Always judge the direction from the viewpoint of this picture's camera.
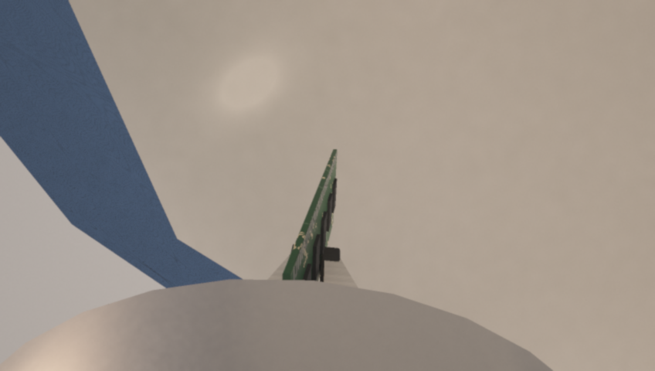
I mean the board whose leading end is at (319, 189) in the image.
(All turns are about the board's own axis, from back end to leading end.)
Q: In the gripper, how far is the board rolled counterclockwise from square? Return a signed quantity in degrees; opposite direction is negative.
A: -6

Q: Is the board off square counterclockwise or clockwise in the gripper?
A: Clockwise
